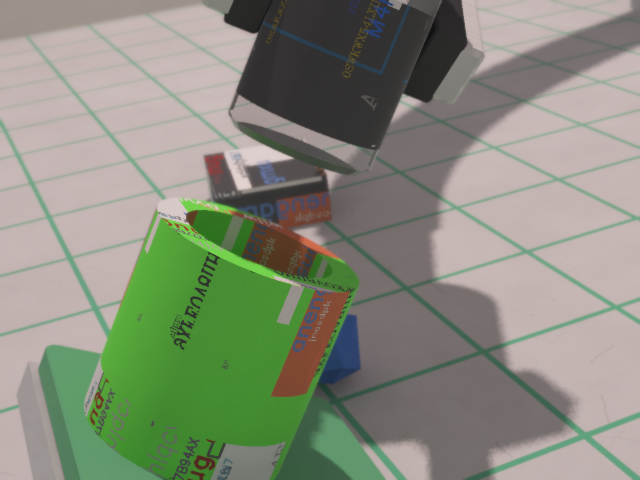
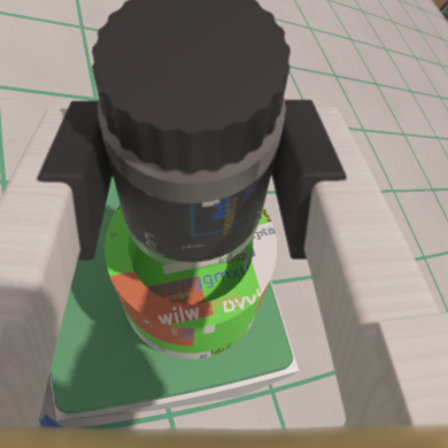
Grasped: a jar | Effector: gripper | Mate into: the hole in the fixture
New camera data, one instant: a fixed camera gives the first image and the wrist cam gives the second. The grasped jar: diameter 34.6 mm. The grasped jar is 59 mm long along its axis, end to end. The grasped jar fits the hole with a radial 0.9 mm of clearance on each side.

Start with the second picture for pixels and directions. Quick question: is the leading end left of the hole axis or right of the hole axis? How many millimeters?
0 mm
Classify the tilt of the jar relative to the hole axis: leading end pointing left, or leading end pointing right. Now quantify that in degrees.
0°
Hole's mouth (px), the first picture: (259, 242)
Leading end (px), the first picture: (296, 148)
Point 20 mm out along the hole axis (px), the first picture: (291, 163)
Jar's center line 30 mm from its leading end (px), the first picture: (347, 22)
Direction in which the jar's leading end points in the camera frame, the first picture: [-0.38, 0.90, 0.22]
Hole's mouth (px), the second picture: (190, 244)
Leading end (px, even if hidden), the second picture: (192, 207)
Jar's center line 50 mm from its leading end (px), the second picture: (191, 84)
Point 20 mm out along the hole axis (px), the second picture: (190, 215)
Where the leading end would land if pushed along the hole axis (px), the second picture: (192, 242)
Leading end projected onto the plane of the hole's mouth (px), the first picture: (258, 242)
